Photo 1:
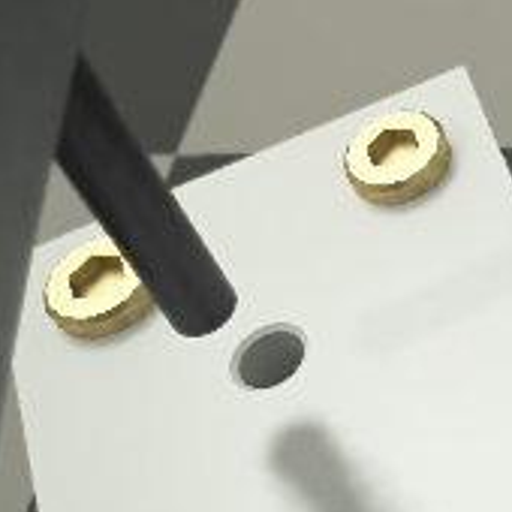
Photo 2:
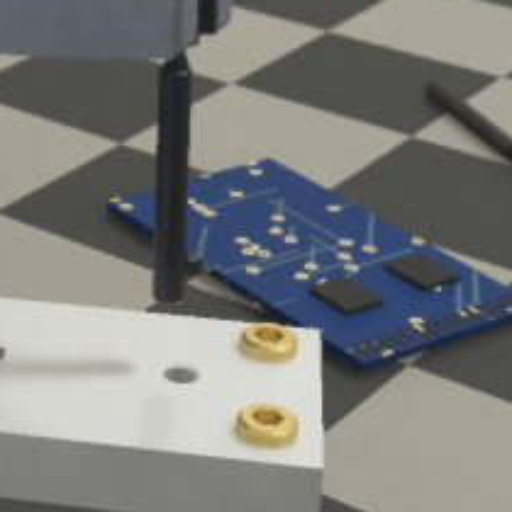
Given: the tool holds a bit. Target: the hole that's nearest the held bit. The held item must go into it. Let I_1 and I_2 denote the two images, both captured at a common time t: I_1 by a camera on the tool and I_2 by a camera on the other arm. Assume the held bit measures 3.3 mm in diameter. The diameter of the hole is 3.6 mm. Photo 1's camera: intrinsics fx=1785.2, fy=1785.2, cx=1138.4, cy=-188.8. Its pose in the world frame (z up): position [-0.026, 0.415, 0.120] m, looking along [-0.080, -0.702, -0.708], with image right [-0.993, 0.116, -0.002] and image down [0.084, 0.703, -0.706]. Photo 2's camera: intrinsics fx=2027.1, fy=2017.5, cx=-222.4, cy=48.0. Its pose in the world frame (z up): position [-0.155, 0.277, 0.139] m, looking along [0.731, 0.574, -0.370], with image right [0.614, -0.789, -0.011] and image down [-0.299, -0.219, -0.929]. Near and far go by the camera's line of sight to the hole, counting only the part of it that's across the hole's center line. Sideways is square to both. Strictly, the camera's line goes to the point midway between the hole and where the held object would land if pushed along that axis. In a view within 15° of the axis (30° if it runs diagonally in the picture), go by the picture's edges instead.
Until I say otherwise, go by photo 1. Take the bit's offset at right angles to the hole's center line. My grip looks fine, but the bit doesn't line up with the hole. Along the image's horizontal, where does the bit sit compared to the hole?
To the left of it.
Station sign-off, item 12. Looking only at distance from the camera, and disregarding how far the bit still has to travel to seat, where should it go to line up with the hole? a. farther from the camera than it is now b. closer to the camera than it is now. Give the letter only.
a
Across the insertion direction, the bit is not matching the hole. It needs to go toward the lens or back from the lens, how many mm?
Back from the lens, 1.5 mm.
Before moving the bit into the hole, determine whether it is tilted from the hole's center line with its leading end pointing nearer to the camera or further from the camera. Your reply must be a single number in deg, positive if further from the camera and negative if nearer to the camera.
+2
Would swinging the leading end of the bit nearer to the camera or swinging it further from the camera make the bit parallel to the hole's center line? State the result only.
nearer
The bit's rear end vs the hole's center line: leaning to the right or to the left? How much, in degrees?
1° right
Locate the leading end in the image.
(205, 311)
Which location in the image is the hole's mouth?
(269, 356)
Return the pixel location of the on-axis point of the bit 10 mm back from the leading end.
(137, 209)
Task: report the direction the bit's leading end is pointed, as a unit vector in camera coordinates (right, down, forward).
[-0.04, 0.70, 0.71]
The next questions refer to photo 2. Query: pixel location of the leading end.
(168, 298)
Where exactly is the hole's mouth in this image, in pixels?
(180, 373)
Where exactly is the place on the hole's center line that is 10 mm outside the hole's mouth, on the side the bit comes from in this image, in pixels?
(185, 290)
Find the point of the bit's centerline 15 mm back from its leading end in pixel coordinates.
(172, 171)
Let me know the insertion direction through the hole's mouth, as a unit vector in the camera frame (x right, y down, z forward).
[0.01, 0.93, 0.37]
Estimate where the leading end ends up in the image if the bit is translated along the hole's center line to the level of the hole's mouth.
(163, 367)
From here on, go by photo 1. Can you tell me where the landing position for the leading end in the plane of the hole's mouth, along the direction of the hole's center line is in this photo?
(261, 388)
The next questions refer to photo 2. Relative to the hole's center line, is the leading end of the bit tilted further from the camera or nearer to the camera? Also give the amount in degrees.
2° further
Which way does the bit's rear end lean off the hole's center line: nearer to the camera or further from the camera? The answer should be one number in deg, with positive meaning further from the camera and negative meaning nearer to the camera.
-2
